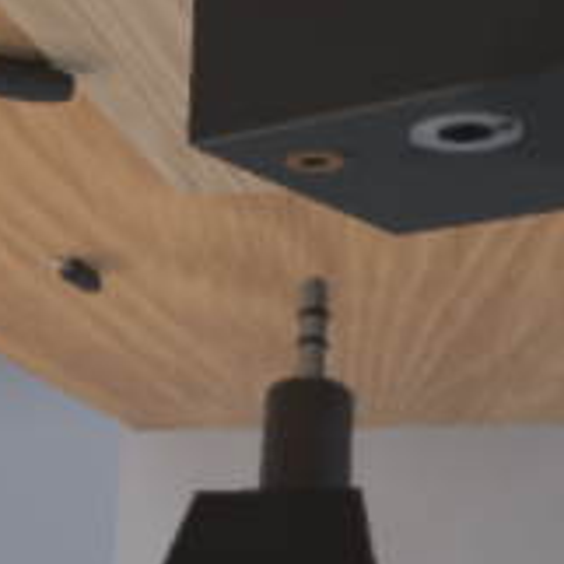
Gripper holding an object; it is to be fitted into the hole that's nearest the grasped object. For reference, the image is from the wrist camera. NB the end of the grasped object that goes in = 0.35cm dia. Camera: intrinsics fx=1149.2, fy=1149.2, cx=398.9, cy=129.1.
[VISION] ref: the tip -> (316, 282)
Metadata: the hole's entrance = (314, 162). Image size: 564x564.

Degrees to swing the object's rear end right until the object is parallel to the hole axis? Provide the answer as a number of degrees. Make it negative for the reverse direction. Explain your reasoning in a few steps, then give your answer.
Tip at (316, 282)
20 mm back along its center line: (306, 451)
If it were straight, that would be at (315, 469)
The difference has a component of 8.6 px left
At about 9.72 px/mm, that's 8.6 / 9.72 = 0.9 mm
Its rear end leans asin(0.9 / 20) = 3° that way, so its tip points right
So: 3

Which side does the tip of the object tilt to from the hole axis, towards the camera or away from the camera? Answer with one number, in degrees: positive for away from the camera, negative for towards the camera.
21
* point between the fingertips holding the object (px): (296, 531)
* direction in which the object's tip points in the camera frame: [0.00, -0.76, 0.65]
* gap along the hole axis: 14.8 mm
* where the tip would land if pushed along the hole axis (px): (316, 157)
